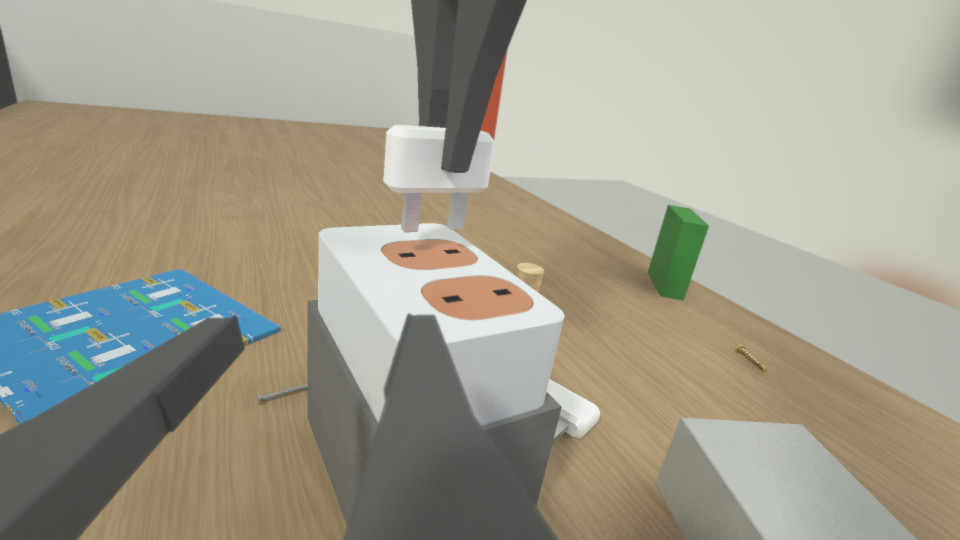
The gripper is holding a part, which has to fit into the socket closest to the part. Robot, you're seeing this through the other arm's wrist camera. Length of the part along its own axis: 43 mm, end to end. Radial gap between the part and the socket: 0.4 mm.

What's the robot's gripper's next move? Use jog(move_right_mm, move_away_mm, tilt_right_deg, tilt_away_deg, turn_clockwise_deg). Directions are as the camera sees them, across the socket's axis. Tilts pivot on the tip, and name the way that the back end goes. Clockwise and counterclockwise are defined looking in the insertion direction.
jog(0.0, 0.0, 0, 0, 0)
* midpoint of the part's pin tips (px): [432, 229]
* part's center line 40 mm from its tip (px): [442, 136]
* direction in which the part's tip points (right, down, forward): [-0.14, 0.91, 0.39]
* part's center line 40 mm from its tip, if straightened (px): [442, 136]
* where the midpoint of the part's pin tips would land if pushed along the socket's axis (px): [430, 253]
